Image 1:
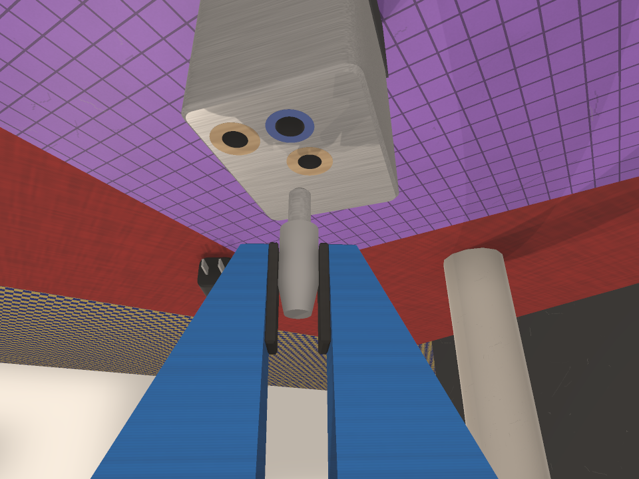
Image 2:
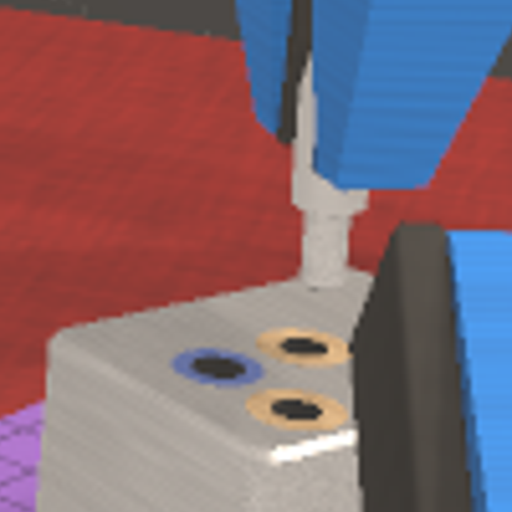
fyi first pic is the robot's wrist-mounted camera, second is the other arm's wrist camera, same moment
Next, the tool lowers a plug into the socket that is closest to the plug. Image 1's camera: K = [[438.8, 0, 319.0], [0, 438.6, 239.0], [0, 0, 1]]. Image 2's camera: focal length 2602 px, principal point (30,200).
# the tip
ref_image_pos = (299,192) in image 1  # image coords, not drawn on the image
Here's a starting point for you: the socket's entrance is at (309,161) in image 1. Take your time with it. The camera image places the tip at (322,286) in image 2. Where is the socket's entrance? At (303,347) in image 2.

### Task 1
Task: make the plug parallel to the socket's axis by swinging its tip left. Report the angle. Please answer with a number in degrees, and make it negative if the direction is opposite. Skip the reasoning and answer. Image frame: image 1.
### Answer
+0.4

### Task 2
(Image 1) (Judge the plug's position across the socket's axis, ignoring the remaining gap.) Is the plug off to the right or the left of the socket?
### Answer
It's off to the left.

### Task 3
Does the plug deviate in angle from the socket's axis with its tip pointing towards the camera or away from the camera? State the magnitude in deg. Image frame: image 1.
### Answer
Away, 2.5°

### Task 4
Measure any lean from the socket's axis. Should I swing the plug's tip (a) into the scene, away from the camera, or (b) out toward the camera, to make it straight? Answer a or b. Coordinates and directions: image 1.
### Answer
b
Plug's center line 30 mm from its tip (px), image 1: (297,305)
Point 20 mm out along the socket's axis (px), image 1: (310,230)
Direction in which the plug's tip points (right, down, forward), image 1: [-0.01, -0.87, 0.49]
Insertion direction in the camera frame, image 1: [-0.01, -0.89, 0.45]
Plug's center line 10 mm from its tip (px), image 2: (328,209)
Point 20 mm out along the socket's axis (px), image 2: (321,195)
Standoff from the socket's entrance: 9 mm
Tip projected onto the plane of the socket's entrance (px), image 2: (313,355)
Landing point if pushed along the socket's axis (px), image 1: (300,162)
